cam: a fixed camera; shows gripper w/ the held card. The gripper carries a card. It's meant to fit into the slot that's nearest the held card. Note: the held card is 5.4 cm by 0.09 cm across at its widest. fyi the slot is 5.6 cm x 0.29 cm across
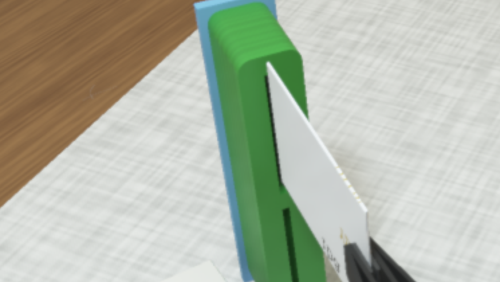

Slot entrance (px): (276, 136)
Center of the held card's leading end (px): (275, 123)
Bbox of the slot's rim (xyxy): [264, 73, 287, 194]
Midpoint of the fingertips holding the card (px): (357, 254)
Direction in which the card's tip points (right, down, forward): [-0.49, -0.55, 0.68]
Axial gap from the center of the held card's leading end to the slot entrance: 4 mm
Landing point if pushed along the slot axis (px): (271, 117)
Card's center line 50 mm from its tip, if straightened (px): (326, 206)
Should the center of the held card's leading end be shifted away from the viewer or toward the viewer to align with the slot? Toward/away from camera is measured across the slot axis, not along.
Away
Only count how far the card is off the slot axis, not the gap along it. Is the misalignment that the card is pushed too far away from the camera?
No
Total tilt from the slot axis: 0°
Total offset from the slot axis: 9 mm
